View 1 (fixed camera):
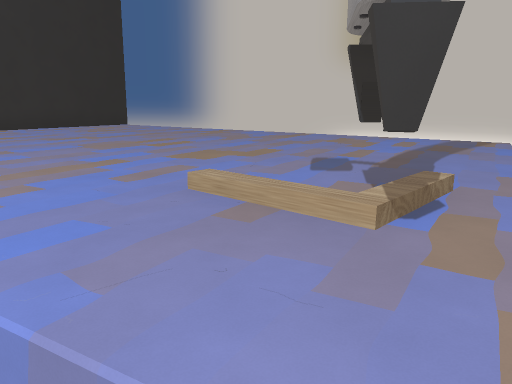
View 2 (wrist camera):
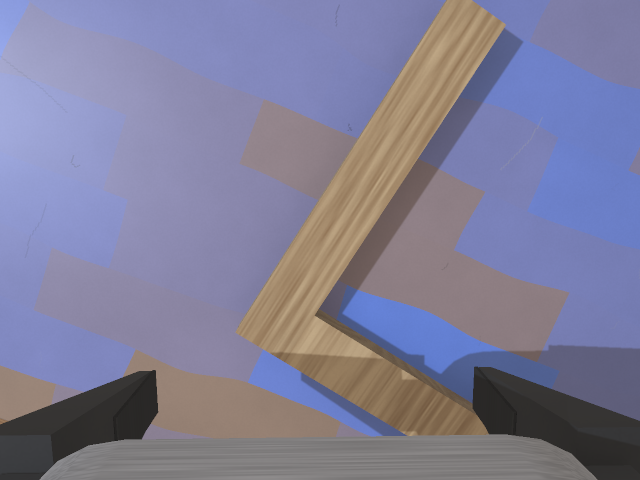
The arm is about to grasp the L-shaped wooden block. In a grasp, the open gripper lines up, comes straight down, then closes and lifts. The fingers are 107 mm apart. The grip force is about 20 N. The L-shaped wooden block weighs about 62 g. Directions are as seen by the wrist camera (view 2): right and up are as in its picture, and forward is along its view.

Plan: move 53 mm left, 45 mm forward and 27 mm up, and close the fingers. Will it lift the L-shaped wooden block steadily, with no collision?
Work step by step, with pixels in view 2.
Open fingertips: (75, 294) and (318, 292)
Their height above the table: 8 mm
Way in: a finger hits the L-shaped wooden block at (319, 279).
Answer: No.

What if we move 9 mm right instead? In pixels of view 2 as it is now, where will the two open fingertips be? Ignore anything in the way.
(182, 391) and (498, 387)

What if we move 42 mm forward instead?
(193, 357) and (439, 354)

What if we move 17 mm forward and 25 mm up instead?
(174, 309) and (457, 306)

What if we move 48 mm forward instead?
(197, 354) and (435, 351)
